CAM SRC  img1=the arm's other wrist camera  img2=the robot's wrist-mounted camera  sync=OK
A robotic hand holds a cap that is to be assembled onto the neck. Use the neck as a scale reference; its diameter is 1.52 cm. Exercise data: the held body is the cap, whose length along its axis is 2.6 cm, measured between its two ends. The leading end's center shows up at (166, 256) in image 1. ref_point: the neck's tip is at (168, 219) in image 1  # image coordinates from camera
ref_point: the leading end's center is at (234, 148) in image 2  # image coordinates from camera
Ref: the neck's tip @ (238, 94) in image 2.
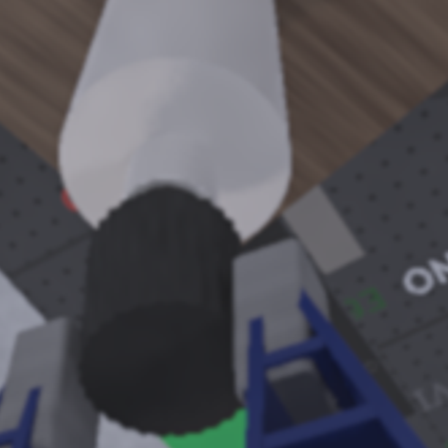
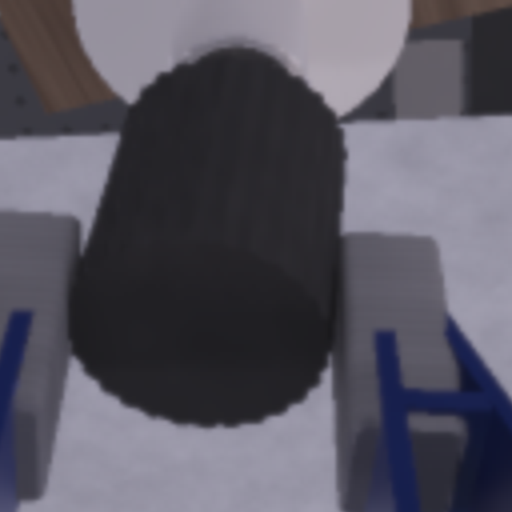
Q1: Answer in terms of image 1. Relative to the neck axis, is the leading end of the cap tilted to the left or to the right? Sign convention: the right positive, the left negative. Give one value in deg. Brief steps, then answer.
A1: Leading end at (166, 256)
20 mm back along its center line: (169, 344)
If it were straight, that would be at (156, 348)
The difference has a component of 11.6 px to the right
At about 7.85 px/mm, that's 11.6 / 7.85 = 1.5 mm
Its back end leans asin(1.5 / 20) = 4° that way, so its leading end points to the left
So: -4
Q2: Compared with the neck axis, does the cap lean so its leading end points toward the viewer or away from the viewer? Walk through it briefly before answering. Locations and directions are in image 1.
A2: If it were straight, the cap would be seen about 37° from end-on
It's seen about 34° from end-on
Its back end leans 37 - 34 = 3° toward the viewer, so its leading end points away from the viewer
So: Away
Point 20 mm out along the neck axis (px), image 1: (160, 302)
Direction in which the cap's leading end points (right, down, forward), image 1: [-0.09, -0.47, 0.88]
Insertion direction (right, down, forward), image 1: [-0.01, -0.51, 0.86]
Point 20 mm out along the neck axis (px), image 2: (231, 222)
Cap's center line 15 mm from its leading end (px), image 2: (214, 251)
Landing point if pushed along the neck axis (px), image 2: (237, 93)
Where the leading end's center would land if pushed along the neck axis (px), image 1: (169, 220)
